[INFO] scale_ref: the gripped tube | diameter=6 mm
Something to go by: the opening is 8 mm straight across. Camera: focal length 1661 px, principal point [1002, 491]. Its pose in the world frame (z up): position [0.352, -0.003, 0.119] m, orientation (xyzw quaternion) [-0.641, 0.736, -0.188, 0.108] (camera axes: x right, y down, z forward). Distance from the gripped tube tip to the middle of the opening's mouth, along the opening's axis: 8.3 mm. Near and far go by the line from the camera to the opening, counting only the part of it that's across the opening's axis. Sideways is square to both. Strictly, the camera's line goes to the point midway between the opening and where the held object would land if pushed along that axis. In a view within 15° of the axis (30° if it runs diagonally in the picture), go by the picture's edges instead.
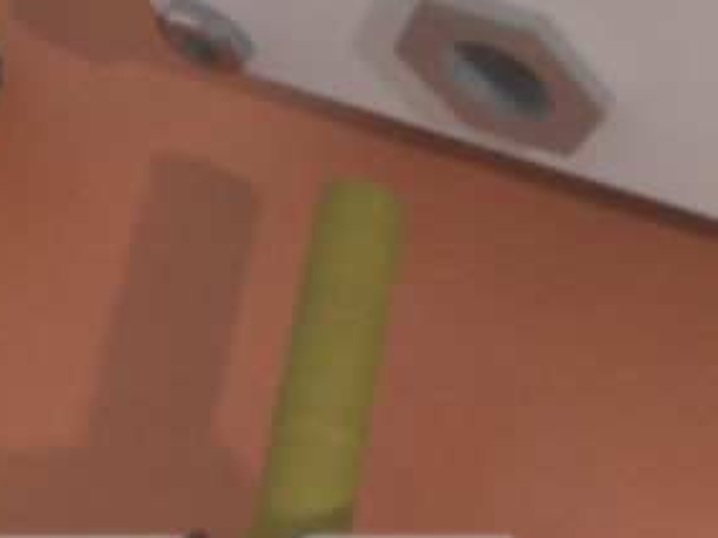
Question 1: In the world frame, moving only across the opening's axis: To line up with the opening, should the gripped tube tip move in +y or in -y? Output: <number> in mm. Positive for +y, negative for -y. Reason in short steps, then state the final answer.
Move right ≈ 3.8 mm, along [-0.39, -0.80, -0.46]
Move away from the camera ≈ -10.3 mm, along [0.20, 0.42, -0.89]
y: 3.8 × -0.8 + -10.3 × 0.42 = -7.4 mm
=> -7.4
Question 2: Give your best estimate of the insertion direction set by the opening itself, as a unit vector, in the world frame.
[0.90, -0.44, 0.00]
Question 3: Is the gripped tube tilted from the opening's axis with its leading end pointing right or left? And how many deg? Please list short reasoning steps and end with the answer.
Leading end at [362, 203]
20 mm back along its center line: [314, 455]
If it were straight, that would be at [225, 440]
The difference has a component of 85.4 px right
At about 16.22 px/mm, that's 85.4 / 16.22 = 5.3 mm
Its tail end leans asin(5.3 / 20) = 15° that way, so its leading end points left
=> 15° left
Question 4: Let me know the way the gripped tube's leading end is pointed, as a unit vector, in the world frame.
[0.99, -0.16, 0.00]
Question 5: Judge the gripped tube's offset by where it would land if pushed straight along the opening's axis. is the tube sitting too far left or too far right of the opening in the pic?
too far left
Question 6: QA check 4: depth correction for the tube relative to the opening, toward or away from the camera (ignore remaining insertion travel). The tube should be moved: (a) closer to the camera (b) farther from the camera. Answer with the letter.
a
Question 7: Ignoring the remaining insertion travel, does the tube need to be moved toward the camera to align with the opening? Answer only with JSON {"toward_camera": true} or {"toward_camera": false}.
{"toward_camera": true}
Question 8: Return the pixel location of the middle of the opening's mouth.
[499, 82]
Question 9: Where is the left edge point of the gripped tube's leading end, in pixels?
[318, 190]
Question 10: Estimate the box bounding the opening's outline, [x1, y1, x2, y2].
[444, 41, 553, 121]
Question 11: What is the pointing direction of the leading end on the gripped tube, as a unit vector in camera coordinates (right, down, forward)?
[0.00, -0.91, 0.41]
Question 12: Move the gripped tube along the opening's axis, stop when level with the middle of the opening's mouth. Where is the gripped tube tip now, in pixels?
[414, 114]
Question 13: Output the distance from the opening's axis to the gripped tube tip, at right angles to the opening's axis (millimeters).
11.0
